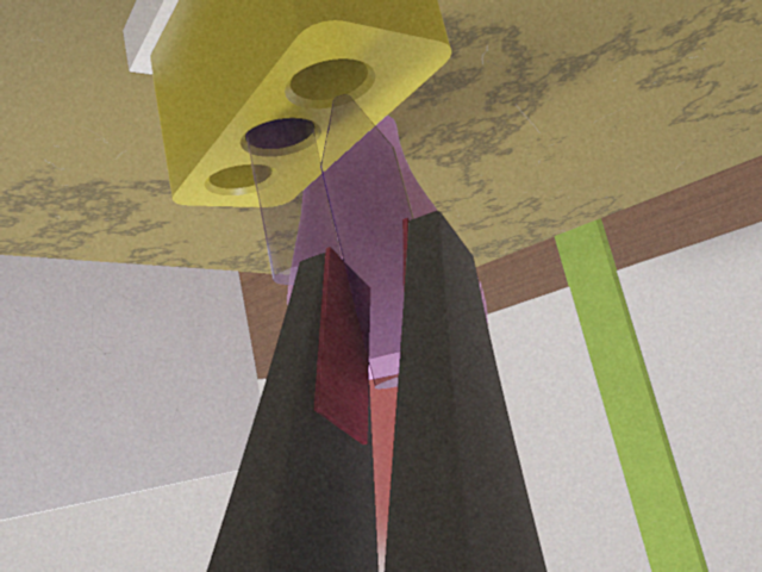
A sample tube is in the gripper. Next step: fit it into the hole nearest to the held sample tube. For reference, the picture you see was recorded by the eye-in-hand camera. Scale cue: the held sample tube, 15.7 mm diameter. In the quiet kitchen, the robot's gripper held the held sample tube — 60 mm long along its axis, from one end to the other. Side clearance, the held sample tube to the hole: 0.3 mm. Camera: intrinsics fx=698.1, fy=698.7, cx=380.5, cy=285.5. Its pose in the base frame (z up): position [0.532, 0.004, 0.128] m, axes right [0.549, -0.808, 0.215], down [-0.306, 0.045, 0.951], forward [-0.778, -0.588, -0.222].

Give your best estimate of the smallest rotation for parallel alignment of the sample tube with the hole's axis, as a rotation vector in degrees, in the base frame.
[0, -2, 0]

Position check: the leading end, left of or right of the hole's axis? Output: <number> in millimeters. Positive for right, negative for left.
2

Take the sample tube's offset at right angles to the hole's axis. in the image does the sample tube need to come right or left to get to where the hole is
left
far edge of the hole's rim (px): (334, 103)

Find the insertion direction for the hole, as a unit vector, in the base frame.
[0.00, 0.00, -1.00]

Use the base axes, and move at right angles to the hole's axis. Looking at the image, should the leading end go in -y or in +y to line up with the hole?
+y
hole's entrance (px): (330, 85)

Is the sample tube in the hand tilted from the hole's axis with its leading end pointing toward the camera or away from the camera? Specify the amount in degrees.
away, 2°
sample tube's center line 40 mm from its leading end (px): (389, 277)

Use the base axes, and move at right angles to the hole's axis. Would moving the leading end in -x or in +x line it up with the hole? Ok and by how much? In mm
+x, 2 mm
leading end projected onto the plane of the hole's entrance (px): (340, 91)

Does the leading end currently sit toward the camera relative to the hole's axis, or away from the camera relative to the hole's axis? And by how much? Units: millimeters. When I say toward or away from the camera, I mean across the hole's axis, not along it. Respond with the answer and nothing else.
away, 3 mm
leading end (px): (342, 99)
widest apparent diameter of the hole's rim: 79 px
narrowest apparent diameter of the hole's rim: 40 px
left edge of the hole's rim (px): (291, 93)
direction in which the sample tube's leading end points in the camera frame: [-0.24, -0.94, 0.25]
